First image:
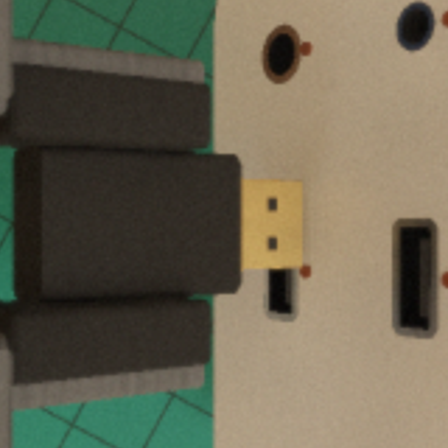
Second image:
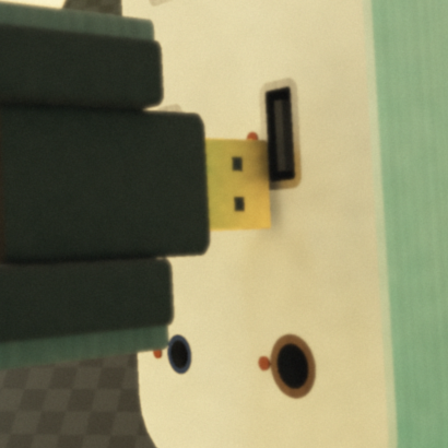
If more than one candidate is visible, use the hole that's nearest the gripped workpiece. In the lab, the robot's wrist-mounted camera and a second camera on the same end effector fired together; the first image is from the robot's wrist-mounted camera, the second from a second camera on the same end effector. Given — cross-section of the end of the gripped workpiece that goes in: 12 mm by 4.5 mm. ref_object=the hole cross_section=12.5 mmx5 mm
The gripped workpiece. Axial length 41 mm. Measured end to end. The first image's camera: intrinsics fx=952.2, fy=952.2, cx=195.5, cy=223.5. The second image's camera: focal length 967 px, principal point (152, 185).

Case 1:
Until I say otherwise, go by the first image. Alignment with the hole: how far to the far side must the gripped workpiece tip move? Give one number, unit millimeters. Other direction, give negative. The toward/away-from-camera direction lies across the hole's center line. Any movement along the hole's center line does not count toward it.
4
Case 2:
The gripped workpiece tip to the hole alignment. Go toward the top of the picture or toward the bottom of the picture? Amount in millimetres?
6 mm down
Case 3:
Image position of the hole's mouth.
(280, 269)
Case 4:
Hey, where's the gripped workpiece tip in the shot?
(292, 223)
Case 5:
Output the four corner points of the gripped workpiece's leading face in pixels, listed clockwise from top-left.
(281, 181), (303, 180), (303, 267), (281, 266)
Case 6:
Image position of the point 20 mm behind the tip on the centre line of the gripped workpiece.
(176, 223)
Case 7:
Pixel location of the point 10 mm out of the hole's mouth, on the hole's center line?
(226, 271)
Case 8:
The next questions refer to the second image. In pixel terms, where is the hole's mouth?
(280, 134)
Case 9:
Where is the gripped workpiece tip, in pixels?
(258, 185)
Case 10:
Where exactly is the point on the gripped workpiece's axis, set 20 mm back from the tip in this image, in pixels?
(140, 185)
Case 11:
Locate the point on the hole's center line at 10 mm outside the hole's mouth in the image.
(223, 132)
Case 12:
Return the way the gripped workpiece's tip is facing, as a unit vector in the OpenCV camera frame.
[0.80, 0.00, 0.60]
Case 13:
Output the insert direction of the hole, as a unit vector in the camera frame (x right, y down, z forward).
[0.80, 0.00, 0.59]
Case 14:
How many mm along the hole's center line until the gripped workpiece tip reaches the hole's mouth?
1 mm
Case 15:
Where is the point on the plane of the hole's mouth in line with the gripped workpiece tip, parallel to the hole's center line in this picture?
(264, 185)
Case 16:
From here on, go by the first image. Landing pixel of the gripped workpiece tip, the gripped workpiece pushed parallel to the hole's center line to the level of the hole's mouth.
(298, 224)
